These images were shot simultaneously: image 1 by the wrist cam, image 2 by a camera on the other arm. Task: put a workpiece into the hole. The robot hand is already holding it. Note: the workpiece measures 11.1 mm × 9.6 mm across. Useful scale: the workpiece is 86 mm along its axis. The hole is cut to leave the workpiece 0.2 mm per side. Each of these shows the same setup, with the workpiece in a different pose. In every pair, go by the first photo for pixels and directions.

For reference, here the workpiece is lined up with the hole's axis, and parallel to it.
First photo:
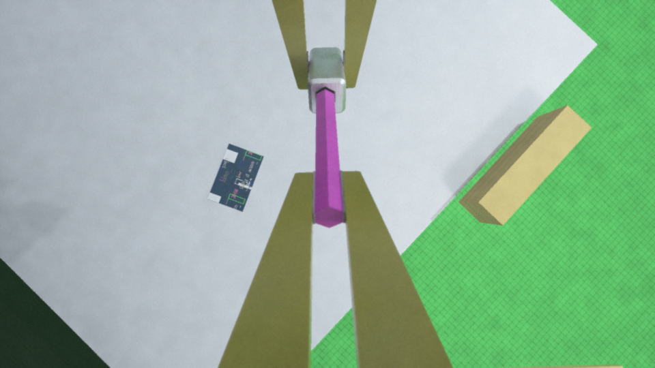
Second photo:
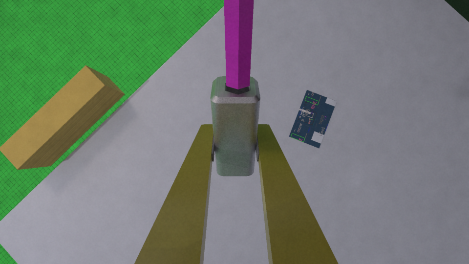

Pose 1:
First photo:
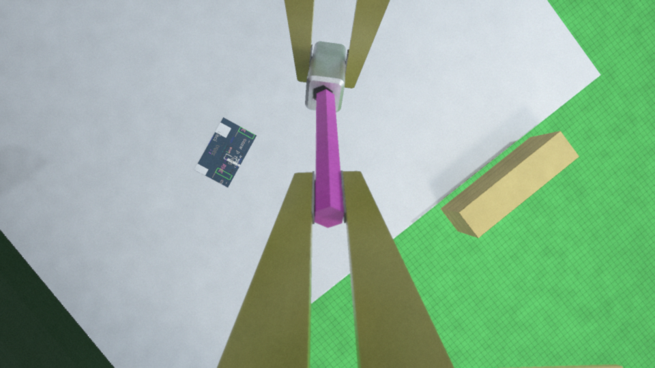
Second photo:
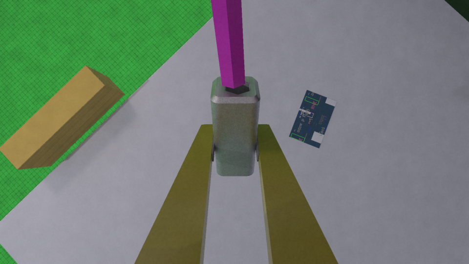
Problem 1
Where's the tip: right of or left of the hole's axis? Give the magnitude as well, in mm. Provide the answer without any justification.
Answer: right, 2 mm

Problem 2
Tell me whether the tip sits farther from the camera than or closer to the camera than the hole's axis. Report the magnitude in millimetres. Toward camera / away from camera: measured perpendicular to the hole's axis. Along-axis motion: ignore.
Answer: farther, 1 mm

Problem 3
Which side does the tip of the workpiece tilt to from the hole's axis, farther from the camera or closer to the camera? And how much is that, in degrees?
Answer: farther, 3°

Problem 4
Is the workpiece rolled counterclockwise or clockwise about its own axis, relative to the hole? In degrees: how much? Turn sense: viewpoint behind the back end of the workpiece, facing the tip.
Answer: counterclockwise, 2°

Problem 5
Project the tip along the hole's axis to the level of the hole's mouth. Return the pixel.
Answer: [325, 96]

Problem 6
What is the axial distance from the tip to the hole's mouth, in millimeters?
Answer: 2 mm
